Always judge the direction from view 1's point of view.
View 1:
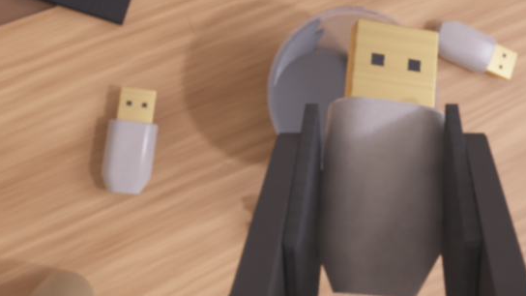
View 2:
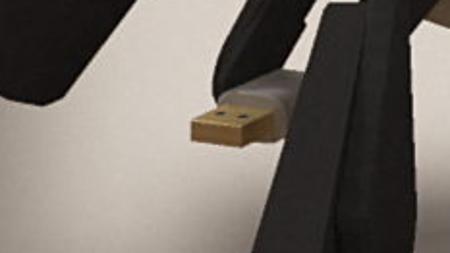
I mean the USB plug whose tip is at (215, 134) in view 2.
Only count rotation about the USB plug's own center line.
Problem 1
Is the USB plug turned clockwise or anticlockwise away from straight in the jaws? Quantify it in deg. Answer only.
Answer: 15° clockwise
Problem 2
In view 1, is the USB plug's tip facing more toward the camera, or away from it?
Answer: away
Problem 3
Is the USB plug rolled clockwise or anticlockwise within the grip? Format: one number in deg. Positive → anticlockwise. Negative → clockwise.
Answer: -15
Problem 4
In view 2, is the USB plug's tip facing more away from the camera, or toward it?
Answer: toward
